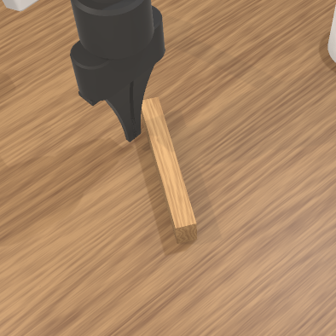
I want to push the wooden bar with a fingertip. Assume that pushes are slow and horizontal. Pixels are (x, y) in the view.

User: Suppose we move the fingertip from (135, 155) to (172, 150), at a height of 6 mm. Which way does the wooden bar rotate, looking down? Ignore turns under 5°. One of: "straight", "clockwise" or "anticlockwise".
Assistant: clockwise
